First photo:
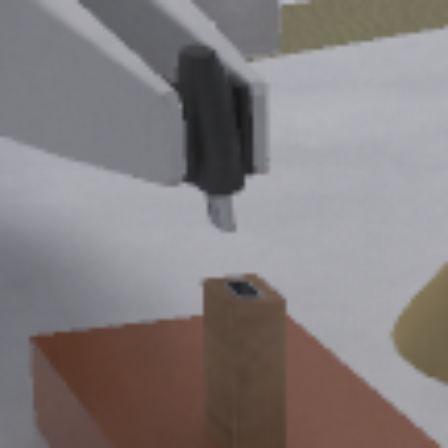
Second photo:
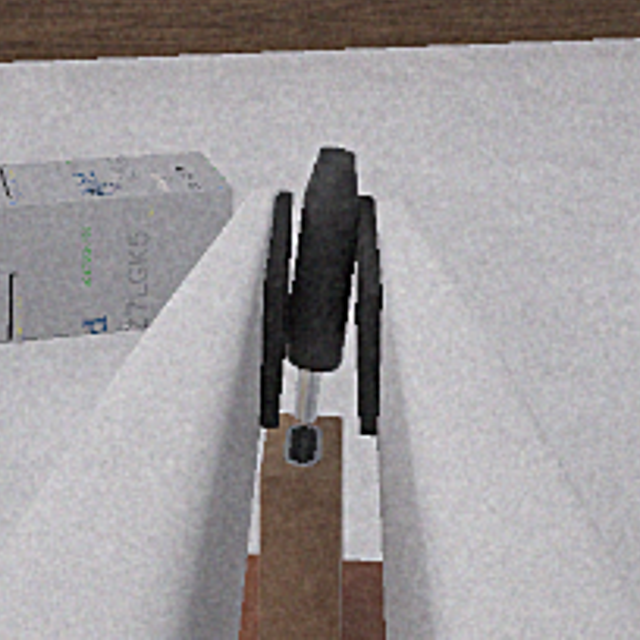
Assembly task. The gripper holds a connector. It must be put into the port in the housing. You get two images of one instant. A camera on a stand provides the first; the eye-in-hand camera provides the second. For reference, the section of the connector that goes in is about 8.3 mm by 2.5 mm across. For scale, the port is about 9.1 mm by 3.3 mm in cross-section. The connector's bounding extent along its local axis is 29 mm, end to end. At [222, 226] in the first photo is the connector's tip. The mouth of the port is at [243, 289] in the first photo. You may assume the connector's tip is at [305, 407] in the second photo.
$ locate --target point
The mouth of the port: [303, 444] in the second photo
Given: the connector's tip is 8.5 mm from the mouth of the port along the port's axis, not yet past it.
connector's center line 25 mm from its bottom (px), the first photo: [201, 76]
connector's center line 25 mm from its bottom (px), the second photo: [333, 192]
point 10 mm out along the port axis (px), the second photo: [303, 362]
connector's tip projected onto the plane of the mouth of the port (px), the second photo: [305, 480]
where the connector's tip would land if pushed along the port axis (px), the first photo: [223, 275]
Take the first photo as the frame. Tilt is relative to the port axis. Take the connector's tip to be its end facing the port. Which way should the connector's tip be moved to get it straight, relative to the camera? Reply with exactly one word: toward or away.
toward
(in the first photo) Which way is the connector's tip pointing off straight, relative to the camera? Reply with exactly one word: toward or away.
away
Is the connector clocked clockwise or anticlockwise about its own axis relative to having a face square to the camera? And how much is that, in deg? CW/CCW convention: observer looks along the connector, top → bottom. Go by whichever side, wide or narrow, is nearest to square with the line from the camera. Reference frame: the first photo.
Unclear from this view: somewhere between 10° anticlockwise and 48° anticlockwise. I'd look again from closer, or from another side.
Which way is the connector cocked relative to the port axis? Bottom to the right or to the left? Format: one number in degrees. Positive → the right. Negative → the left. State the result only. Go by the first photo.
+7
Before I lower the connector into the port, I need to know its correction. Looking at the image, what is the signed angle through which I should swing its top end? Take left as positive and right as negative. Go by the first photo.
-7°
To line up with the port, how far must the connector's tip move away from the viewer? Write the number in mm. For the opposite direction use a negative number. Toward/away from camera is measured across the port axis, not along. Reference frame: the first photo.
-8
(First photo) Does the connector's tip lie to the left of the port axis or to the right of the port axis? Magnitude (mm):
left, 3 mm
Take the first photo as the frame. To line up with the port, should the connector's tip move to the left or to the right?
right
